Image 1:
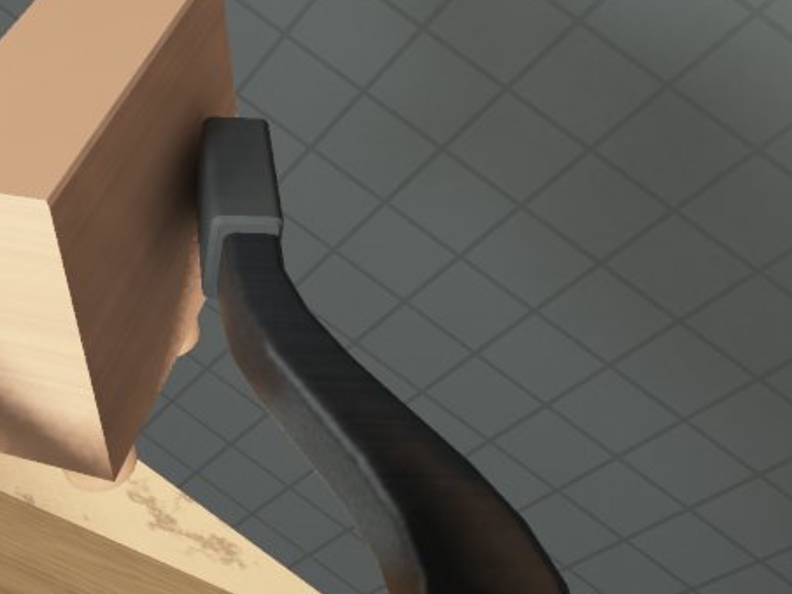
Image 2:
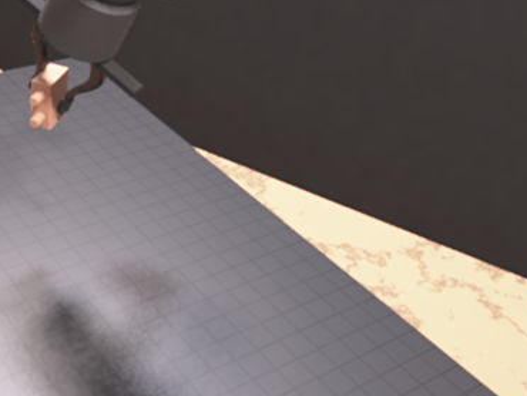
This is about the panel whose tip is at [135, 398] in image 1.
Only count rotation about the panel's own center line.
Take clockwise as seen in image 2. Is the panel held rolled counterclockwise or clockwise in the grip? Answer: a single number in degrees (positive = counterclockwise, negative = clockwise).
23
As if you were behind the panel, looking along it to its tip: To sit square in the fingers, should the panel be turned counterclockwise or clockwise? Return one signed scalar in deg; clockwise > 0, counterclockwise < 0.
-23
